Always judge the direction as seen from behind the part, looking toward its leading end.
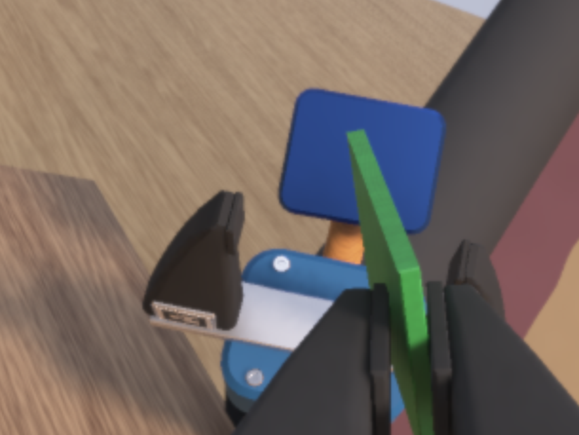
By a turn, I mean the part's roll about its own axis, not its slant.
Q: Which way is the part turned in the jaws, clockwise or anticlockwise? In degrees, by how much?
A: anticlockwise, 5°
